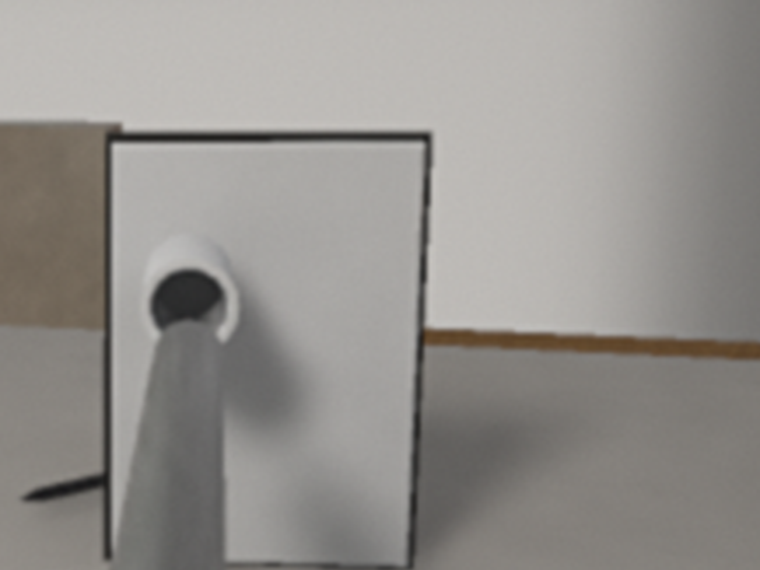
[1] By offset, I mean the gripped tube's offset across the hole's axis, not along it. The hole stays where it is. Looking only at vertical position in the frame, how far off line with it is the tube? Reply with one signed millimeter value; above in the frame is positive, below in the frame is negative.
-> -3.8 mm
